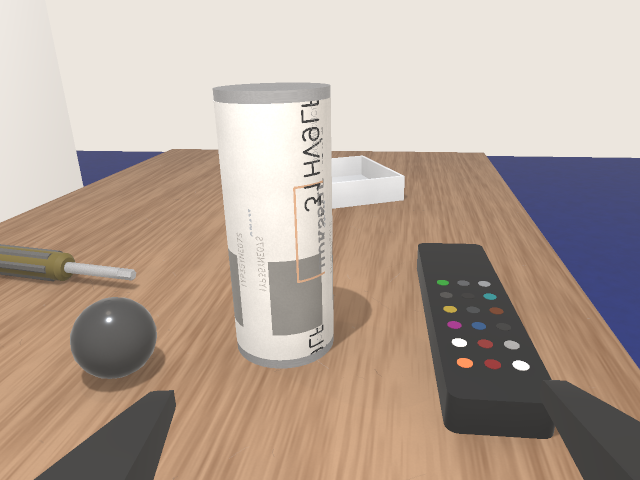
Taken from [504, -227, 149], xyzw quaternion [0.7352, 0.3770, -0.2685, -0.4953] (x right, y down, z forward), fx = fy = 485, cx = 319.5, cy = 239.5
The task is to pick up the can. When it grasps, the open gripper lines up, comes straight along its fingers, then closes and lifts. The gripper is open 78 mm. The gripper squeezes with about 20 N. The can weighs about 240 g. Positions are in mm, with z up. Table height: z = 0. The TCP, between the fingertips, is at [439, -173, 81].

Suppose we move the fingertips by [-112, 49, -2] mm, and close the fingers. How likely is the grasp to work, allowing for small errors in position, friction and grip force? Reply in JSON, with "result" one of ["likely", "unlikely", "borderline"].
{"result": "unlikely"}

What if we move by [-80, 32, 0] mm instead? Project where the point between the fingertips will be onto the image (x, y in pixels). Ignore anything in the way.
[290, 245]

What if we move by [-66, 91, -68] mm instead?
[420, 360]
